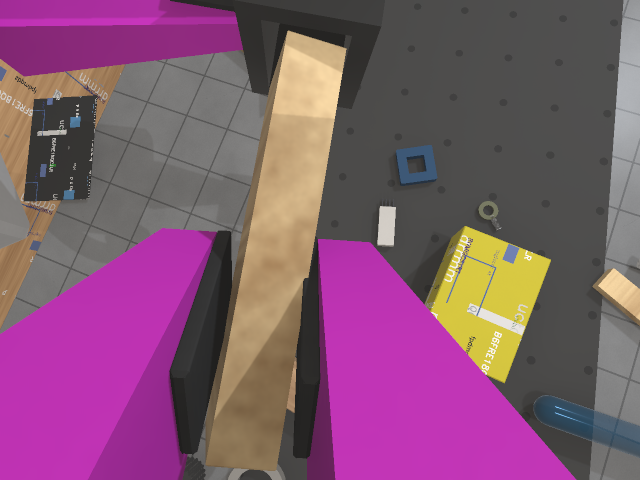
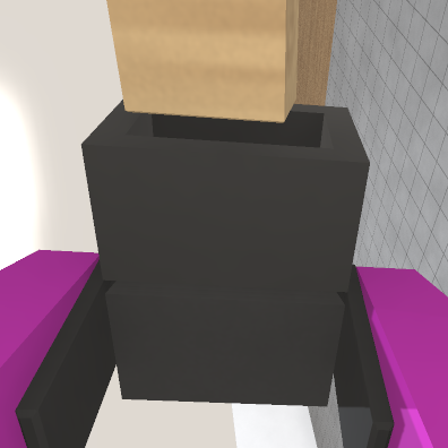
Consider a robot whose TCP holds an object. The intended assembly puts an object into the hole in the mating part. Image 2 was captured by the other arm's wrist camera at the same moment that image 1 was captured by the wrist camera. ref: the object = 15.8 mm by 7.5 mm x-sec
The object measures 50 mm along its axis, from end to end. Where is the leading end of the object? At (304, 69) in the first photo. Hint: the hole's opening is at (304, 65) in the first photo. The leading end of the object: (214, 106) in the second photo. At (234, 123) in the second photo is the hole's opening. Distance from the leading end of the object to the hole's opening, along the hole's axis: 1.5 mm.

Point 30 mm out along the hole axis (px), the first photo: (272, 270)
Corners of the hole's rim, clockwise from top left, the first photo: (260, 19), (352, 36), (336, 99), (268, 87)
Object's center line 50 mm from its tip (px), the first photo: (236, 441)
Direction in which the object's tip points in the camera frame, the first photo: [0.16, -0.98, 0.15]
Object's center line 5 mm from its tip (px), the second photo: (210, 54)
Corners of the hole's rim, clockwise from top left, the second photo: (150, 101), (324, 113), (333, 148), (125, 134)
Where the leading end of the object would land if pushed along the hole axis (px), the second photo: (214, 121)
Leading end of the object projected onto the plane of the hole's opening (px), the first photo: (305, 58)

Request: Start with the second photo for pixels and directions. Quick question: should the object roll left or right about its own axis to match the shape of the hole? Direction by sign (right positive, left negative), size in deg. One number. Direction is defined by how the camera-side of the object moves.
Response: 10

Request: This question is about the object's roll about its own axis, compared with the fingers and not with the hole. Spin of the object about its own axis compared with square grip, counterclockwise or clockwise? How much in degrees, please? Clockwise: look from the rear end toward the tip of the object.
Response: Clockwise, 10°

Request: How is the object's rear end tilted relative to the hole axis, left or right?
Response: Left

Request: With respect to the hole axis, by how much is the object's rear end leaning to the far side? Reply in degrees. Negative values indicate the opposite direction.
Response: -1
